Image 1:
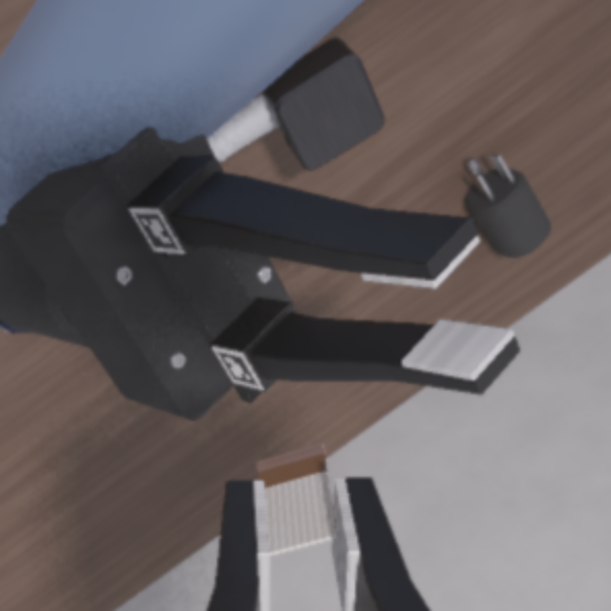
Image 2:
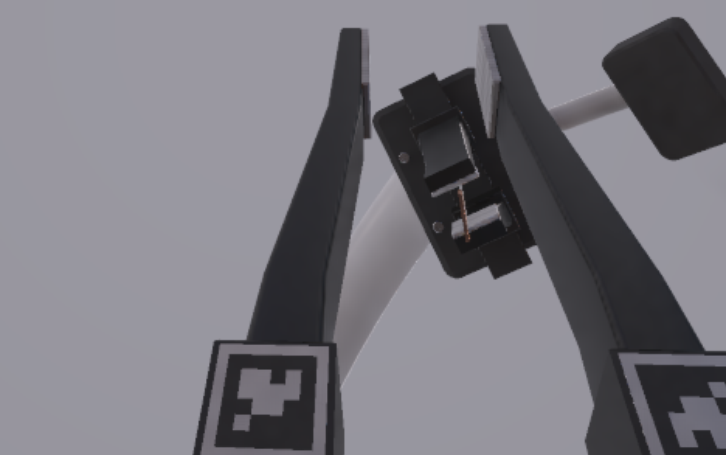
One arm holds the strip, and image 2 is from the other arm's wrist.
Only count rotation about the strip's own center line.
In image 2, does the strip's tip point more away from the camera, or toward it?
Toward
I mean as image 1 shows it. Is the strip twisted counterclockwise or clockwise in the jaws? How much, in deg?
Counterclockwise, 18 degrees
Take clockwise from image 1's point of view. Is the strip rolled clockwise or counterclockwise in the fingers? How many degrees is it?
Counterclockwise, 18 degrees
